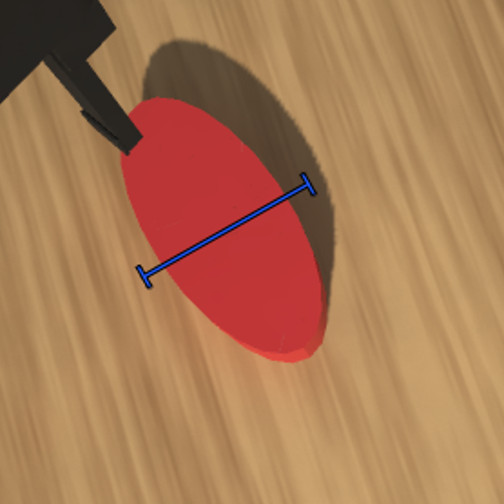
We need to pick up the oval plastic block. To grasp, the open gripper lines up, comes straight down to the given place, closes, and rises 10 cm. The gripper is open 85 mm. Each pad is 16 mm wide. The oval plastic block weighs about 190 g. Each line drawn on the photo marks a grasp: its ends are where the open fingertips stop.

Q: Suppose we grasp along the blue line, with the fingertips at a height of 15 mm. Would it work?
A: Yes
